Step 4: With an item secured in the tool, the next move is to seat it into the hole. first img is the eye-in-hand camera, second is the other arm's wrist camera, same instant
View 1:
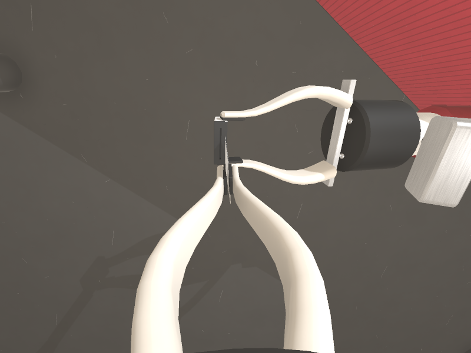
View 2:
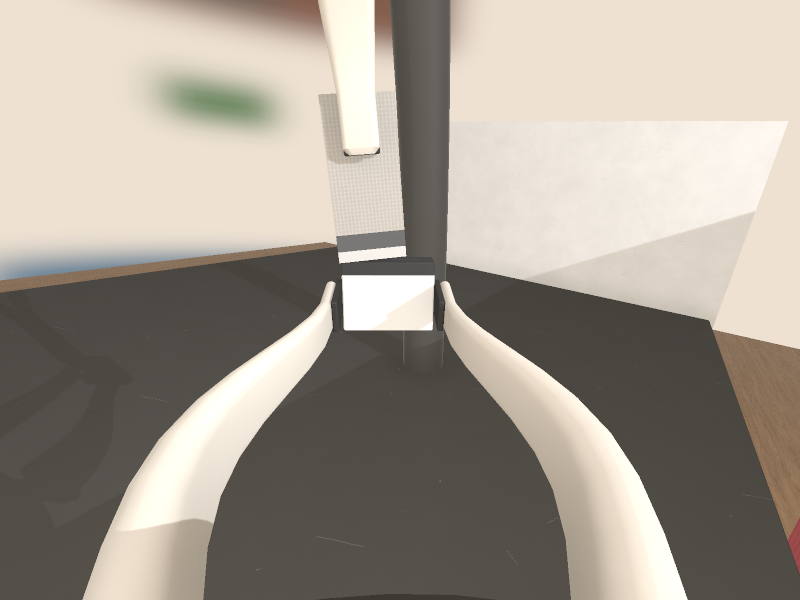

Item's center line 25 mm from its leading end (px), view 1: (227, 164)
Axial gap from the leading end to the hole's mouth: 1.1 mm
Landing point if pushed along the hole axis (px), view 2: (373, 262)
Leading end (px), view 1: (227, 151)
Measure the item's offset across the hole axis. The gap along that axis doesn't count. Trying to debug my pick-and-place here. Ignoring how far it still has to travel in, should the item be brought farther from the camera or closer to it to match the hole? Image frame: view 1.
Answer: Closer
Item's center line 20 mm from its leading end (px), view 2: (367, 205)
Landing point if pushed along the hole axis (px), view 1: (227, 151)
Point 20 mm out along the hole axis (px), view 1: (220, 151)
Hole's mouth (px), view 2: (388, 259)
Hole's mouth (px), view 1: (220, 144)
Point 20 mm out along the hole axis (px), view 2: (388, 207)
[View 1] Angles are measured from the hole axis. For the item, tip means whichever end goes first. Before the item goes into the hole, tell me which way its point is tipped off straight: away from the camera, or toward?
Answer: Toward
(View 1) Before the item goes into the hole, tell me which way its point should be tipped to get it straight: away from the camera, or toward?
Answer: Away
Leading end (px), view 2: (373, 259)
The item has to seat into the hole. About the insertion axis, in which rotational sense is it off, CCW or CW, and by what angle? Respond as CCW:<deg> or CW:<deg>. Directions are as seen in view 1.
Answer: CCW:8
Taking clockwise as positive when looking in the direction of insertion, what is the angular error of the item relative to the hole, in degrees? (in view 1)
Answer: -8°
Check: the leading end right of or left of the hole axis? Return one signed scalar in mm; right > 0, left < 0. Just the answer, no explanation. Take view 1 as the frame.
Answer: +5.4
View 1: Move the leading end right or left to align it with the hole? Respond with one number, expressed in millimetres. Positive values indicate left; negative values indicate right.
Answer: +5.4
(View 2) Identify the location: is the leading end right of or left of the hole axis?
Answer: Left
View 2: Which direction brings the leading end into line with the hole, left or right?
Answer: Right
